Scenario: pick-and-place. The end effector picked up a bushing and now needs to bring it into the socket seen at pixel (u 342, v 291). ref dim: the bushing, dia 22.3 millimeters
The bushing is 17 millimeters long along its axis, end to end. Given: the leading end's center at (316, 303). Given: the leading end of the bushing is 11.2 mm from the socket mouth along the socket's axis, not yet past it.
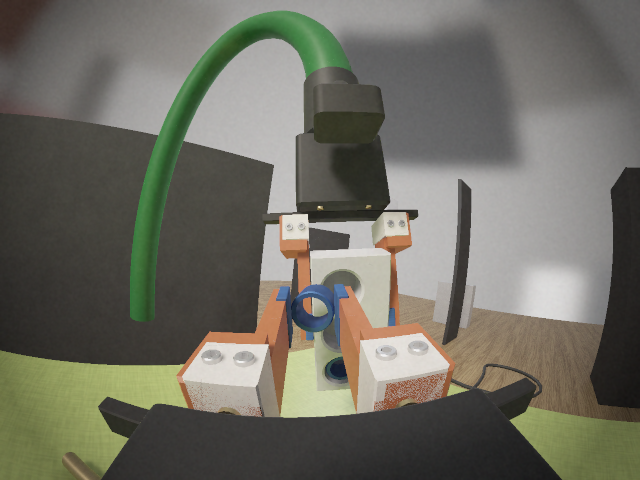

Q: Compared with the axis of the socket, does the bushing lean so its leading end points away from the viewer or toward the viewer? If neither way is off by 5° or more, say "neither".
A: Away
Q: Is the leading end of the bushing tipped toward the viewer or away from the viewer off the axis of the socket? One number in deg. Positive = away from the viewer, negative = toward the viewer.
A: 6.6
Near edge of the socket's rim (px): (337, 272)
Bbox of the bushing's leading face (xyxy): [297, 284, 336, 321]
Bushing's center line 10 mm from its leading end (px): (314, 308)
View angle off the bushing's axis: 18.9°
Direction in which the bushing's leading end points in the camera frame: [0.14, -0.04, 0.99]
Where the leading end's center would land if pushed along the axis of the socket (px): (316, 296)
